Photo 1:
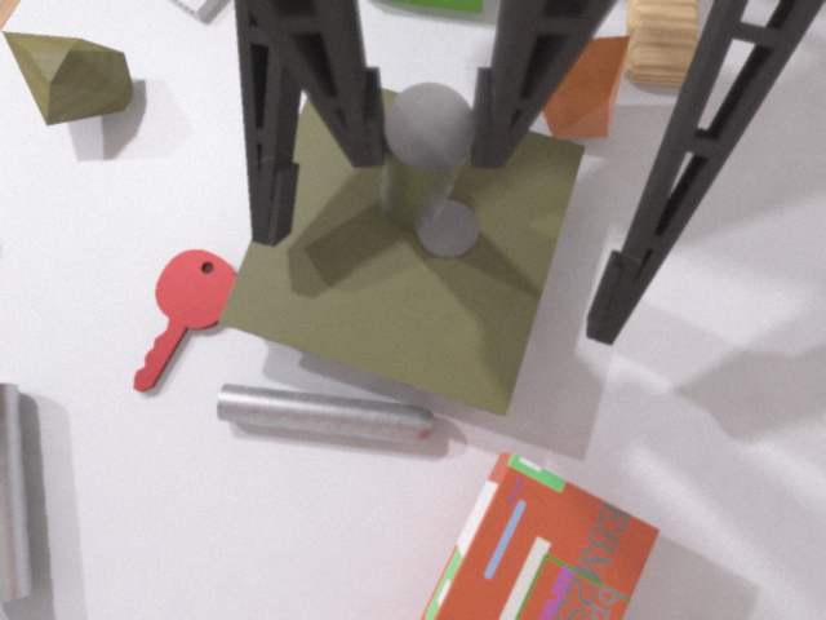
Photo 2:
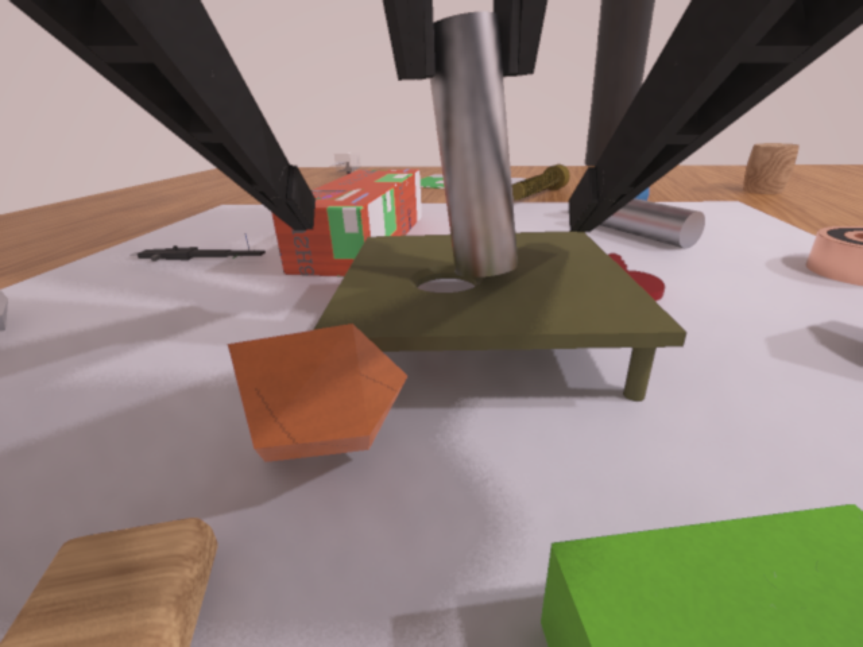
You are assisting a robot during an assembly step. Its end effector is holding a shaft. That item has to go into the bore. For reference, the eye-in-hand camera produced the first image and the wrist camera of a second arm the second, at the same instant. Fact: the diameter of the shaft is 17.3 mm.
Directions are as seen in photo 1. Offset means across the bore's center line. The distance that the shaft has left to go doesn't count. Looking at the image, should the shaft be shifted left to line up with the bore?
No
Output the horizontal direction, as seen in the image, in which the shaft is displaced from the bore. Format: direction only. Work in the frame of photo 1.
left
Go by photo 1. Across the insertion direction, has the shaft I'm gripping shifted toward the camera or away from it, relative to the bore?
It has shifted away from the camera.
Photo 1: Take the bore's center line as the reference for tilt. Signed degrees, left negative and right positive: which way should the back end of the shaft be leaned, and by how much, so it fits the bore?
-4.6°
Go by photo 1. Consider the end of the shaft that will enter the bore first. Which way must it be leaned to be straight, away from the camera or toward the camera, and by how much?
Toward the camera, 7.5°
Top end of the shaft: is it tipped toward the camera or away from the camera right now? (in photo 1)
toward
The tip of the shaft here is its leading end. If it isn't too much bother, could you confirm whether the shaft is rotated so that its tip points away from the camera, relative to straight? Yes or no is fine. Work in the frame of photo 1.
Yes
